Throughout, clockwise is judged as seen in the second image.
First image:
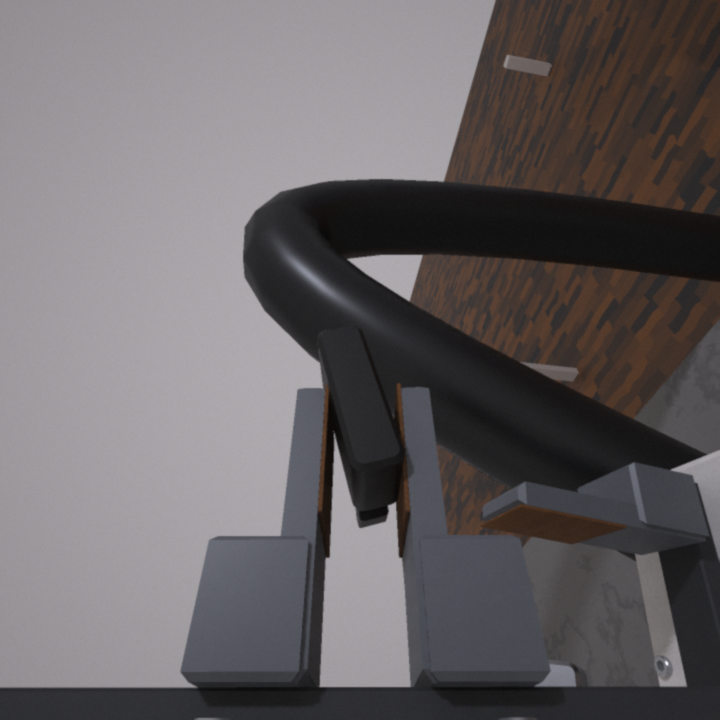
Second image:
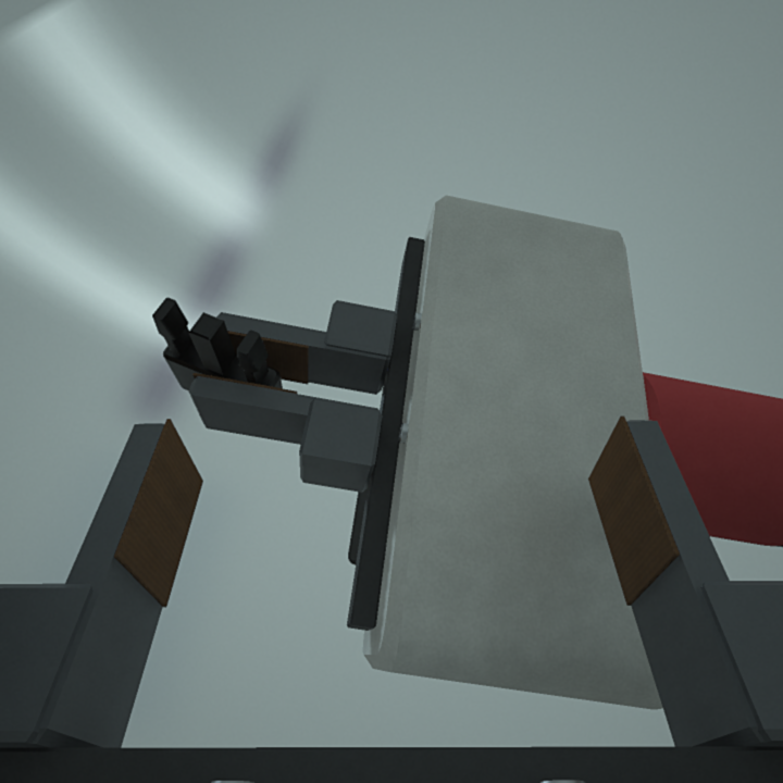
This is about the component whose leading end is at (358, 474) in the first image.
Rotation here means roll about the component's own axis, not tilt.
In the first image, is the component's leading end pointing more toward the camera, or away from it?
Away
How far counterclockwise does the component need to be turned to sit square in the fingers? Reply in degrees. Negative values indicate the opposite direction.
14
